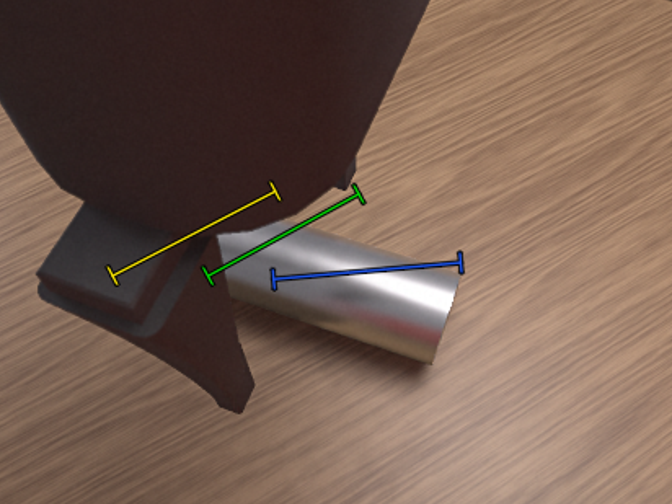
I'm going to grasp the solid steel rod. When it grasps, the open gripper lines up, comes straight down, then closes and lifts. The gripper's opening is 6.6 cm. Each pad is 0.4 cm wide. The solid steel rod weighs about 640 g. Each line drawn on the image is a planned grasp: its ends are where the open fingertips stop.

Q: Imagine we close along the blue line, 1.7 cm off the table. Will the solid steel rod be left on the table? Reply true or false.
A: true
